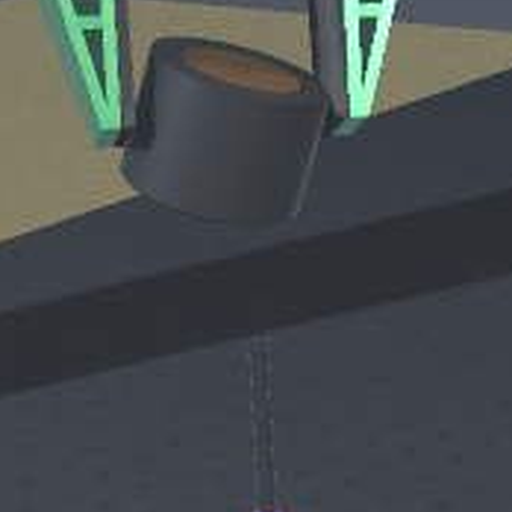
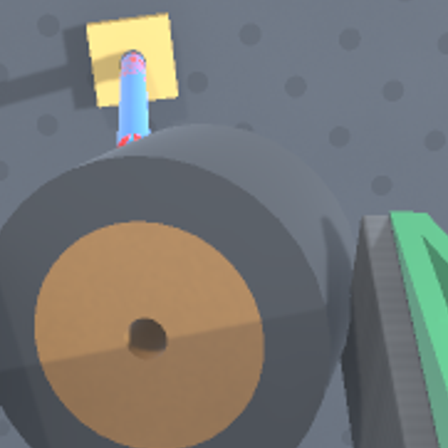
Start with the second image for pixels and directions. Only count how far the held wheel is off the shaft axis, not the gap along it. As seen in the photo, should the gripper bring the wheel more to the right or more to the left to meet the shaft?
It should bring it more to the left.
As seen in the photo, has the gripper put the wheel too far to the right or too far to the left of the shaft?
It has put it too far to the right.
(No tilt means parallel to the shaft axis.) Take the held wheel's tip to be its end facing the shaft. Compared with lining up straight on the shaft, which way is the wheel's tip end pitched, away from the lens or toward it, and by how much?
Away from the lens, 8°
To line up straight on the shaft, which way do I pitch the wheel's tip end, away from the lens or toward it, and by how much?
Toward the lens, 8°
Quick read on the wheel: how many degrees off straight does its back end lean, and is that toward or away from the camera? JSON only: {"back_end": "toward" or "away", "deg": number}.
{"back_end": "toward", "deg": 8}
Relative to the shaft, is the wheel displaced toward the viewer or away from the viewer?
Toward the viewer
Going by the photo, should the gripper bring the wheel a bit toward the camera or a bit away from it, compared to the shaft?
A bit away from the camera, 1.9 mm.
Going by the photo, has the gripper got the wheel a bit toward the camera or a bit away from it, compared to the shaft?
A bit toward the camera, 1.9 mm.
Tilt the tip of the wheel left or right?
Left
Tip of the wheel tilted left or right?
Right
